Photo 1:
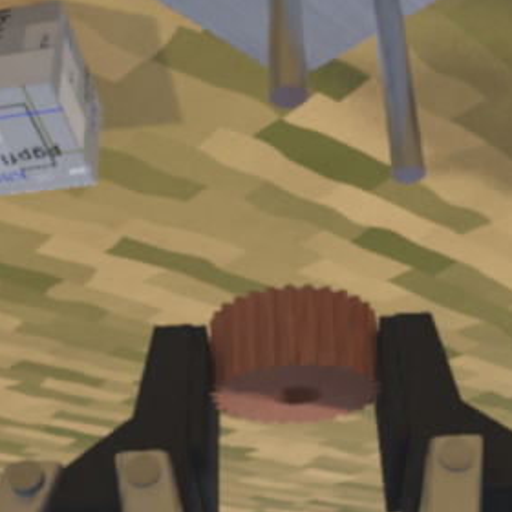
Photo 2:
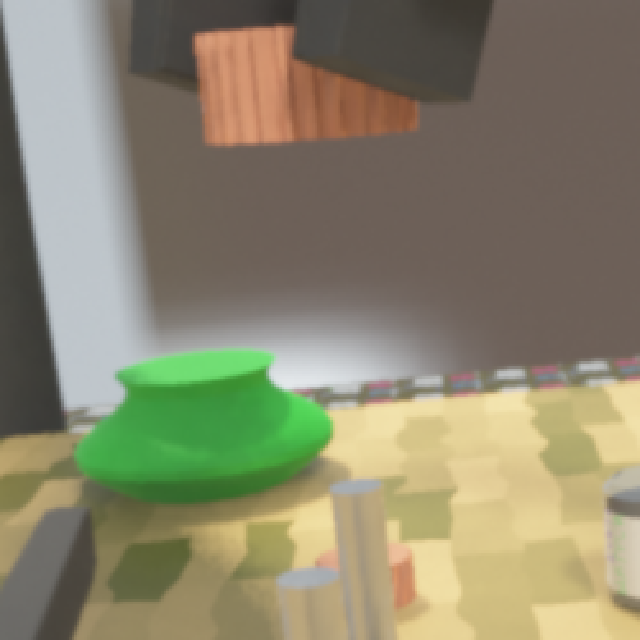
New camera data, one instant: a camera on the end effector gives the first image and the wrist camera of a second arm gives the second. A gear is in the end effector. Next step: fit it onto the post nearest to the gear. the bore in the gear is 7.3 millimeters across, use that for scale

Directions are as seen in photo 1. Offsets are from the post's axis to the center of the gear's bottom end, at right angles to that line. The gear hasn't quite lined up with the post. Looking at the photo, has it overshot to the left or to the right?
It has overshot to the left.
